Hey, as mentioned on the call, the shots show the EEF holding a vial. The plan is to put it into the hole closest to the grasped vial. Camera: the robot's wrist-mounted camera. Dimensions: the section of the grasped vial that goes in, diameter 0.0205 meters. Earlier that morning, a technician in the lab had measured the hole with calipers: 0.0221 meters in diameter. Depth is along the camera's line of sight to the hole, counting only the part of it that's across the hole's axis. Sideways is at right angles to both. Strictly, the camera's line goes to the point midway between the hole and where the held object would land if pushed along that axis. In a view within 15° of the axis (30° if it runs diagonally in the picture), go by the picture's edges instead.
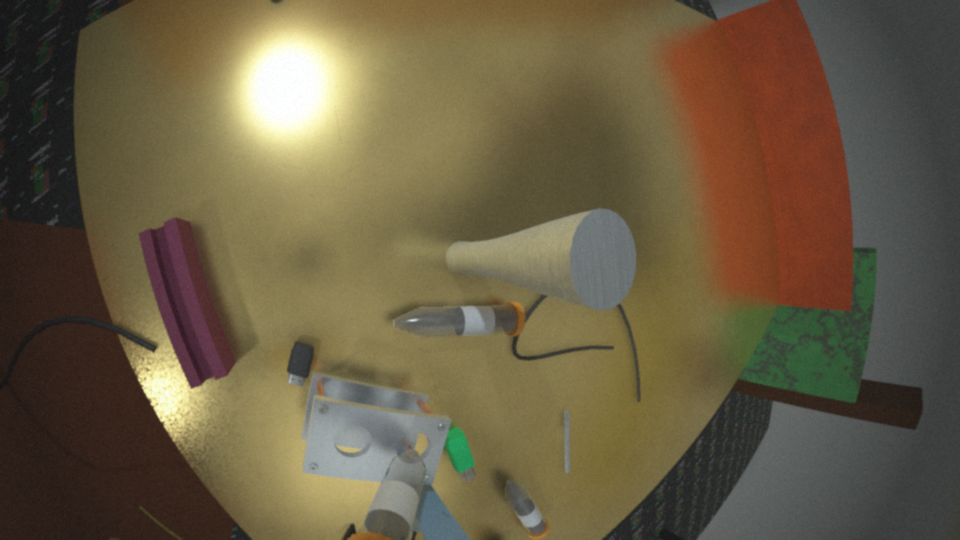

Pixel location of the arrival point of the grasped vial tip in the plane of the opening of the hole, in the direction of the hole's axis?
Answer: [412, 451]
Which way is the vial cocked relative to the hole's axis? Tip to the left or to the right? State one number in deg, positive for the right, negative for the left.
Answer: 24
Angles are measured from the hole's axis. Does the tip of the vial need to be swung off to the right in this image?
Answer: No.
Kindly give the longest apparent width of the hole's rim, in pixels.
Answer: 36 px
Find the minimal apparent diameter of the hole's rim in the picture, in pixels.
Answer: 29 px
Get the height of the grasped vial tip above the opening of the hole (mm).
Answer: 2.3 mm
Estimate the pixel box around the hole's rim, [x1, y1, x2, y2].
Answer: [396, 432, 430, 463]
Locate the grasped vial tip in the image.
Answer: [413, 453]
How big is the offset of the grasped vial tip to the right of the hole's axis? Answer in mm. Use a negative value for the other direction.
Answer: -1.6
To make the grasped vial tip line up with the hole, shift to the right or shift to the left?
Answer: Right
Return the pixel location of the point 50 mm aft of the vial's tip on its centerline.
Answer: [395, 502]
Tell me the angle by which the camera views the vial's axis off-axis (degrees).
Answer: 32 degrees
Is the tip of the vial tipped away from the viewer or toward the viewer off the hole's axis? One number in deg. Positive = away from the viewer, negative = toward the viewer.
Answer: 14
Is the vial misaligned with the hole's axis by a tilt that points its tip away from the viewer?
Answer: Yes
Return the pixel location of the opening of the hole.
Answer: [413, 448]
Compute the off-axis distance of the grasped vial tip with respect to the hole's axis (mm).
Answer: 2.0 mm
